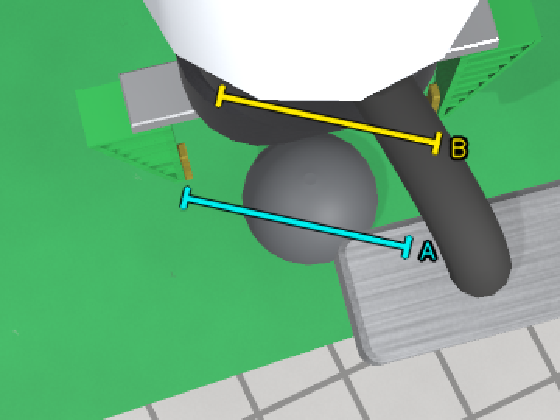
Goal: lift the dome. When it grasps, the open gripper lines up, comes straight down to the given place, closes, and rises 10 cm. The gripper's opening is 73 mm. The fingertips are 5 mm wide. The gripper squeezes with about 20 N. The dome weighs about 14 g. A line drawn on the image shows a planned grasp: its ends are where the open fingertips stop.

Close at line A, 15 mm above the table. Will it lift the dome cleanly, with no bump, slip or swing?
No
